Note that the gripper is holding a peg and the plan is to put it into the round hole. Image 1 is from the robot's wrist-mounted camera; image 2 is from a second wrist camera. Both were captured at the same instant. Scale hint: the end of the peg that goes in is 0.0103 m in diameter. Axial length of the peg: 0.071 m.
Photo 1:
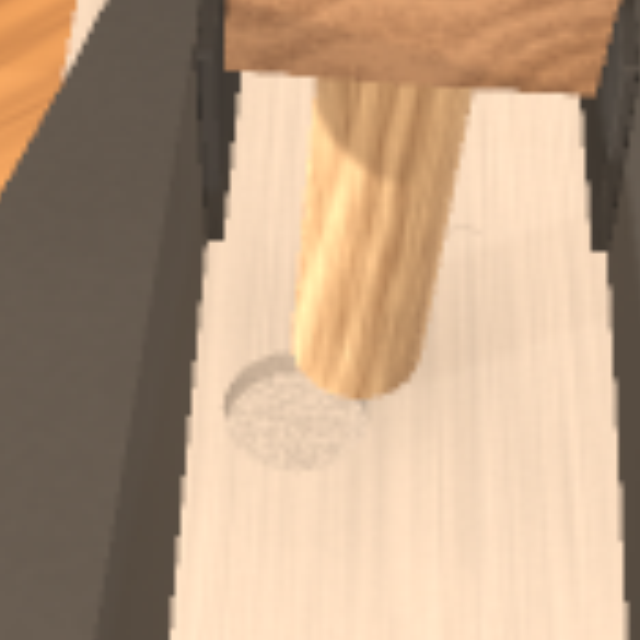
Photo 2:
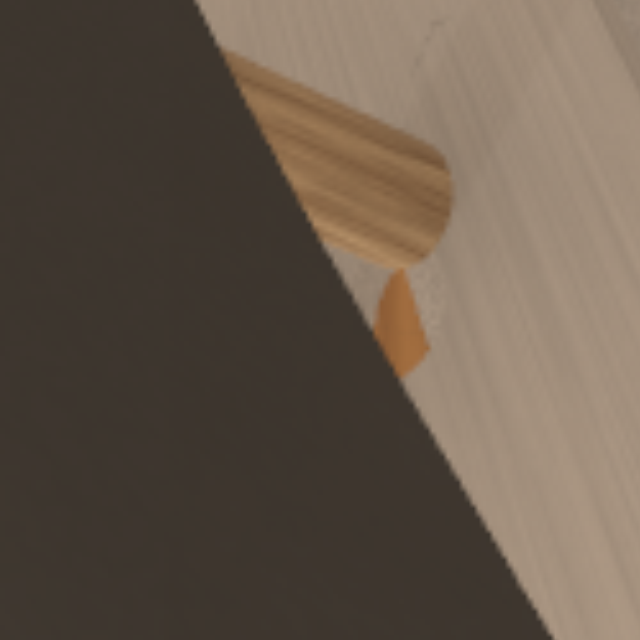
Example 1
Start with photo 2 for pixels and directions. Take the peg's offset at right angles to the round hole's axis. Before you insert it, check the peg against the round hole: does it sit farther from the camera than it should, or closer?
Farther

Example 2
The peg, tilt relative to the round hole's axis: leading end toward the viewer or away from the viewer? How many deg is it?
5 degrees away

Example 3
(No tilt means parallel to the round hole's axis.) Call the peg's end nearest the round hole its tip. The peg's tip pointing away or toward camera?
away

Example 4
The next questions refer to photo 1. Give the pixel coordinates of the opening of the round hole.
[296, 410]

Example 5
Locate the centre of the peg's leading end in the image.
[357, 343]

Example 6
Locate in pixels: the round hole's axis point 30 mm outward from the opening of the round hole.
[297, 166]

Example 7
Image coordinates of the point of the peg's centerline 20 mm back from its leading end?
[377, 202]

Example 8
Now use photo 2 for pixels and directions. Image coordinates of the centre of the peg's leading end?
[403, 203]

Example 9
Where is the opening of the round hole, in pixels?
[392, 305]

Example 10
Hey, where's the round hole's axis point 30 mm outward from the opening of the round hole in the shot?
[73, 167]

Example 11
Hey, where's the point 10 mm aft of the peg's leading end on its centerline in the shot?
[310, 162]

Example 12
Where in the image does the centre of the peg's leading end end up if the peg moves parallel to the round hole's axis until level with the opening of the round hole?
[409, 206]

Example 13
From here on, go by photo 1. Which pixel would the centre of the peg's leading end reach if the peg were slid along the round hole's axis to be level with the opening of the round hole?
[356, 347]

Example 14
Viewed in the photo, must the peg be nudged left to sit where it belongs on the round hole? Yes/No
Yes

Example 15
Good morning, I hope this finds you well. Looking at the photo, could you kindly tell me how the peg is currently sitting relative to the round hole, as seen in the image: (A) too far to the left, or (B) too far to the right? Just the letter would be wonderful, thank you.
B
